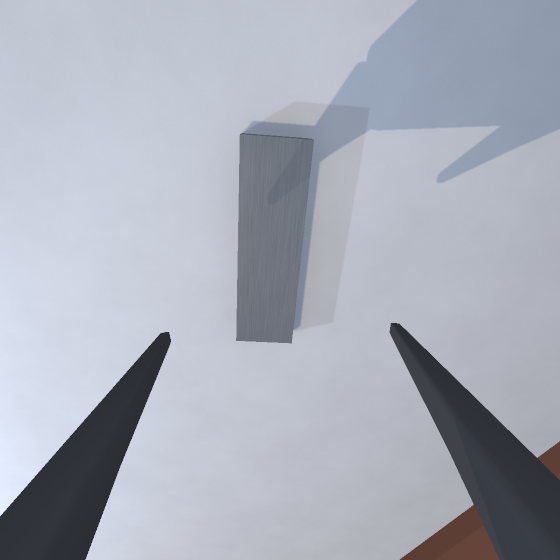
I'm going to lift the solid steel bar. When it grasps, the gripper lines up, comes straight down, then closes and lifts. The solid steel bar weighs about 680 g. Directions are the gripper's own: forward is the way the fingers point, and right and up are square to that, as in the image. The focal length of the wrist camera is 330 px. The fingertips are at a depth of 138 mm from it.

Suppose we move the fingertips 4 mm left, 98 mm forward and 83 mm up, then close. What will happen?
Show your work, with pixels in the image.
Open fingertips: (184, 115) and (344, 109)
Their height above the table: 4 mm
Way in: clear.
Between the pads: nothing. They close 7 mm to the side of it.
Answer: The fingers miss it, and close on air.

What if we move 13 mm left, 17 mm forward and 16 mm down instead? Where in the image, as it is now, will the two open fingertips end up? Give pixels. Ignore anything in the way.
(159, 344) and (349, 337)

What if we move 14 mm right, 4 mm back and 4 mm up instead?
(199, 334) and (428, 325)
